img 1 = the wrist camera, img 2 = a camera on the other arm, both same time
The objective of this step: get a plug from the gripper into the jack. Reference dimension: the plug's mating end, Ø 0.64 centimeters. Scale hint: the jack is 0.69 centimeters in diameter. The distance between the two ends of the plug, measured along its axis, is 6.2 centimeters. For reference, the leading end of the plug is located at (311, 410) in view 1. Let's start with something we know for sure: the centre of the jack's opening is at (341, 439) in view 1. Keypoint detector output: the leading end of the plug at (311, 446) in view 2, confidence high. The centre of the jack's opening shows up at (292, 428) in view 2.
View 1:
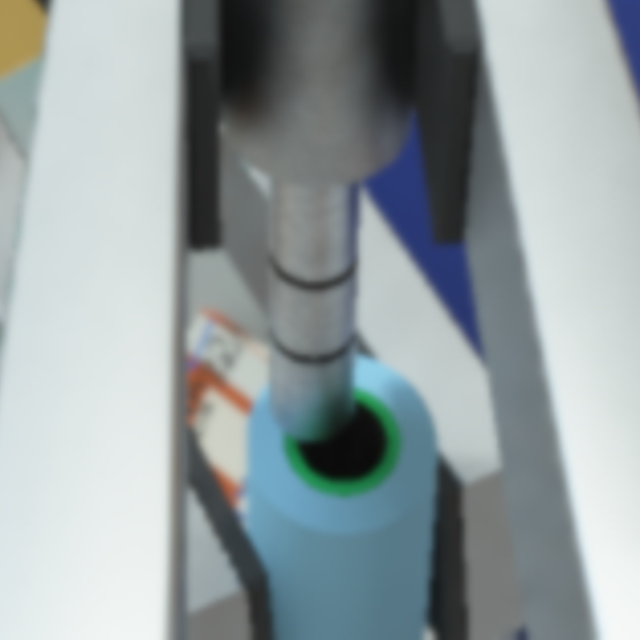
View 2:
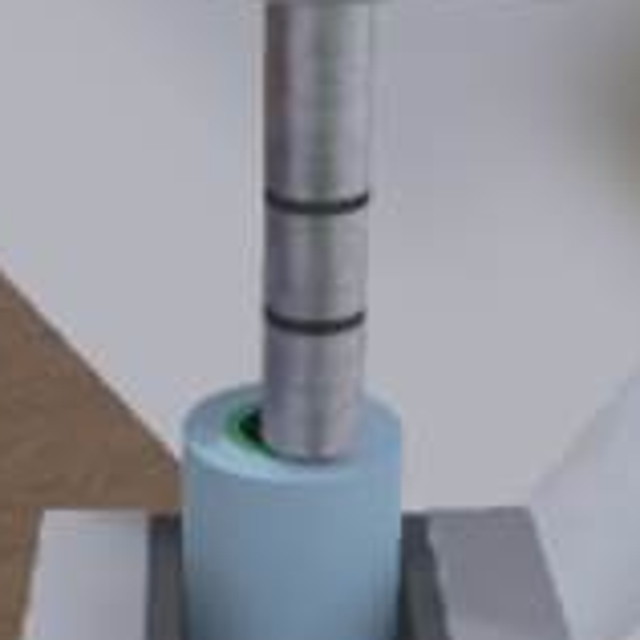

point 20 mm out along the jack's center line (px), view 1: (348, 251)
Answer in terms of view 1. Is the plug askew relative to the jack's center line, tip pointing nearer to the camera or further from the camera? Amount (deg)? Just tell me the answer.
nearer, 1°
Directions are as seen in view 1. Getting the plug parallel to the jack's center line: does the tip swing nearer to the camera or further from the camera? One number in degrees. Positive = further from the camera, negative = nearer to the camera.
+1
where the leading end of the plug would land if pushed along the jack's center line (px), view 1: (311, 412)
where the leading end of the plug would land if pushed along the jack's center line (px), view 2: (311, 449)
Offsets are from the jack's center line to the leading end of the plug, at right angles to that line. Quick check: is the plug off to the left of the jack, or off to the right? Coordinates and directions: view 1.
It's off to the left.
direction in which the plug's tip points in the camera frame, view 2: [0.00, 0.95, 0.31]
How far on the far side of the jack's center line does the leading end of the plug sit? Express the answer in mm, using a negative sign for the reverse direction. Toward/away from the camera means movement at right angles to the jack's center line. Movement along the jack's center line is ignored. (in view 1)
+2
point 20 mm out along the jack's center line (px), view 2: (298, 128)
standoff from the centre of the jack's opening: 0 mm
